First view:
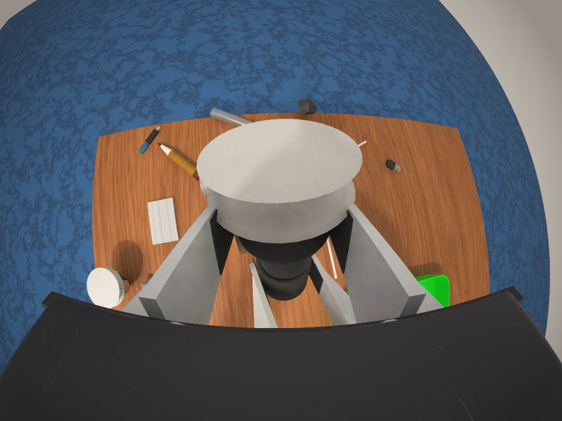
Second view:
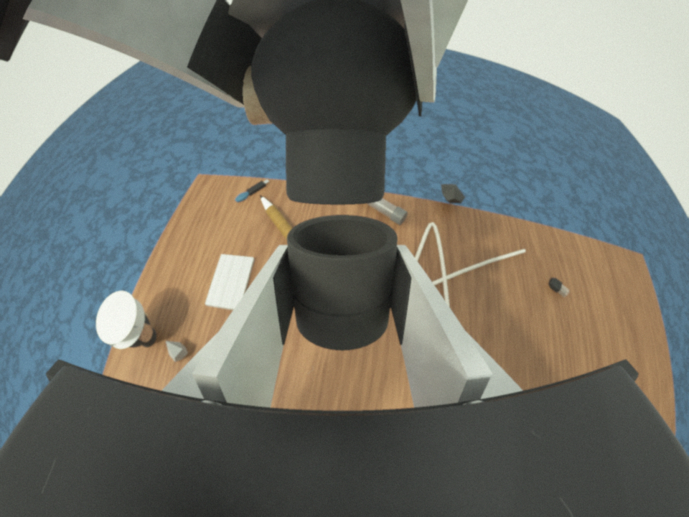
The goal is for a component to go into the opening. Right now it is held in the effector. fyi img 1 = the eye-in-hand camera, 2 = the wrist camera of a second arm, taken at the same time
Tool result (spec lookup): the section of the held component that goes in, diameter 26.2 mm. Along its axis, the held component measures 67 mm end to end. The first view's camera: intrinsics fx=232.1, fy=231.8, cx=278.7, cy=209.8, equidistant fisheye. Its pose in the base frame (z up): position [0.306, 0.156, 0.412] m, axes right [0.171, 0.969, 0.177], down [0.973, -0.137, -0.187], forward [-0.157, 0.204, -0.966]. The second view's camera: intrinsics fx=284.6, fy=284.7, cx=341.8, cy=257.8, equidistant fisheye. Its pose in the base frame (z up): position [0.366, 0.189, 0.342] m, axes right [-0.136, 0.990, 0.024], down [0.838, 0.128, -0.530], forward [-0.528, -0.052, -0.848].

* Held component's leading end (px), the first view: (285, 259)
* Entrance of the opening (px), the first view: (283, 258)
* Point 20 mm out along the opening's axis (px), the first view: (283, 241)
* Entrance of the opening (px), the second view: (342, 232)
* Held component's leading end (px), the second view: (335, 197)
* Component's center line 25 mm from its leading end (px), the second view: (336, 105)
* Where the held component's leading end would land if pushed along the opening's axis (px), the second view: (335, 242)
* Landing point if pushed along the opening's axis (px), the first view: (284, 269)
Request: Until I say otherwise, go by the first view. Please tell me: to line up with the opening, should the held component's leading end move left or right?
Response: Left
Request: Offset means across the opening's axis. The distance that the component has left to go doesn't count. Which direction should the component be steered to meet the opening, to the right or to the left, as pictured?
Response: It should be steered to the left.
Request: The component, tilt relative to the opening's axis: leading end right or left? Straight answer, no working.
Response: Right
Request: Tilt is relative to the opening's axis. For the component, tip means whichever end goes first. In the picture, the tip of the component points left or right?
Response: right
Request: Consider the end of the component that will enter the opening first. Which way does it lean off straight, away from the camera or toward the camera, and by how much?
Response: Toward the camera, 8°
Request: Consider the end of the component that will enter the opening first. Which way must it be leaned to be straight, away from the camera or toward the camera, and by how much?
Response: Away from the camera, 8°
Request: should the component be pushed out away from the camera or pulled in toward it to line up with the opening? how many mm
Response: pushed out away from the camera, 7.2 mm
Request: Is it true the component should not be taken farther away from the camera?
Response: No
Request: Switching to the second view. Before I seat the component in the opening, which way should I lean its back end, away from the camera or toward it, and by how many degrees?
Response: Toward the camera, by 8 degrees.
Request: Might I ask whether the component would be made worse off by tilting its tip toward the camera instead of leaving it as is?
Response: Yes
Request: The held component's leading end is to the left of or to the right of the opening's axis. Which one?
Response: Left
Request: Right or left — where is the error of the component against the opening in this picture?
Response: Left
